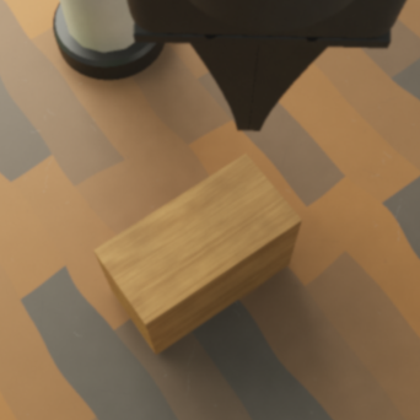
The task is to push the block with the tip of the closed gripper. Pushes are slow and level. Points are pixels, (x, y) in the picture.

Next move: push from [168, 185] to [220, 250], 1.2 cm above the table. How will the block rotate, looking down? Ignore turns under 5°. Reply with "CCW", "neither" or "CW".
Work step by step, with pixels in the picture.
In the picture, it goes mostly down.
The center of mass is at [199, 257]. Projected to the push's height, it's at [200, 271].
The push's line passes right of the center of mass.
Pushing down, right of the center of mass, turns it clockwise.
Answer: CW
